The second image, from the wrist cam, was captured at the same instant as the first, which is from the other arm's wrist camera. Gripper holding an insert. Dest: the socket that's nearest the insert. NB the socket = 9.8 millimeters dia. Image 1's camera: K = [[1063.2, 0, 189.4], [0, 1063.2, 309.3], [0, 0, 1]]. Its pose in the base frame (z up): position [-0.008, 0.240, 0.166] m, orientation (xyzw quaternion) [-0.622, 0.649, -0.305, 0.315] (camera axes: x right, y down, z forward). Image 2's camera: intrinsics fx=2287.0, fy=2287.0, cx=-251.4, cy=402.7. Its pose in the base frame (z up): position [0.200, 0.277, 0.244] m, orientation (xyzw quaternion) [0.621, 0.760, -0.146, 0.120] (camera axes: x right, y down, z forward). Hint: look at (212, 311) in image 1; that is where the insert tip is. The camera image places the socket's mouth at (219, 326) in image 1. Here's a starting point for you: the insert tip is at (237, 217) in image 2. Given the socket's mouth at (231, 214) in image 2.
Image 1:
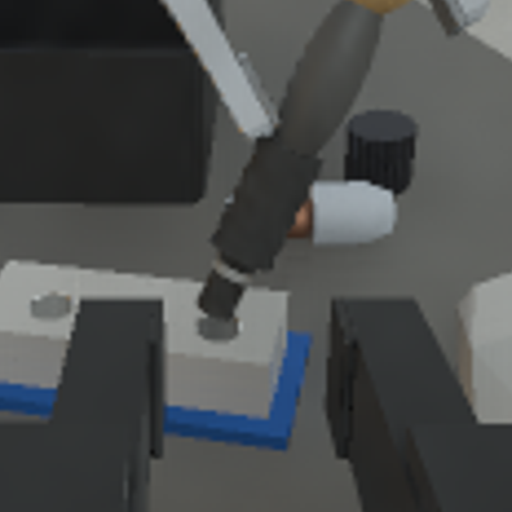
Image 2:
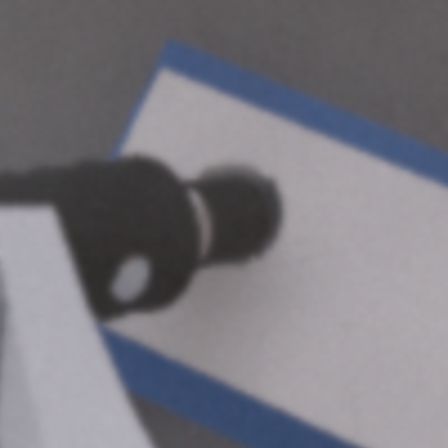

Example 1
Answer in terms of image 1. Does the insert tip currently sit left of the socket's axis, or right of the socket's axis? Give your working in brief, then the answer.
Tip at (212, 311), socket at (219, 326)
Gap along the axis ≈ 3.7 mm
Pushed straight in, it lands at (213, 325)
Its miss has a component of 6.0 px left
Scale that way ≈ 4.56 px/mm
Offset = 6.0 / 4.56 = 1.3 mm
=> Left

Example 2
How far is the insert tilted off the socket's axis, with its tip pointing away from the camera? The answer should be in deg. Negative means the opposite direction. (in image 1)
-21

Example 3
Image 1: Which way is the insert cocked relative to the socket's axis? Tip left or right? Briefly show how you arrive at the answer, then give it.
Tip at (212, 311)
50 mm back along its center line: (316, 100)
If it were straight, that would be at (208, 103)
The difference has a component of 112.7 px right
At about 5.1 px/mm, that's 112.7 / 5.1 = 22.1 mm
Its tail end leans asin(22.1 / 50) = 26° that way, so its tip points left
=> Left

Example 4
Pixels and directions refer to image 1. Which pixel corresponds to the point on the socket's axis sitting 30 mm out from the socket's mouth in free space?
(217, 211)

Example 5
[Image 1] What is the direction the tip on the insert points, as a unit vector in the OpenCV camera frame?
[-0.42, 0.87, 0.27]

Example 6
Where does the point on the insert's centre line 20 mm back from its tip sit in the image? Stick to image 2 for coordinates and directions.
(94, 241)

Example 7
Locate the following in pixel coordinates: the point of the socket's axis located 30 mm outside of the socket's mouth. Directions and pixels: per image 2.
(173, 162)

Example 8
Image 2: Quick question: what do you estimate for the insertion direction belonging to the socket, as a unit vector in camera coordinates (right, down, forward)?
[0.36, 0.07, 0.93]

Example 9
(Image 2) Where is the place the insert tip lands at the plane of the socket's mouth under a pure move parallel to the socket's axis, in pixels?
(243, 223)

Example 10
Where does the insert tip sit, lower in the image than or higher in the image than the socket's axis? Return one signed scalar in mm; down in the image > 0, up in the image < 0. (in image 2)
0.9
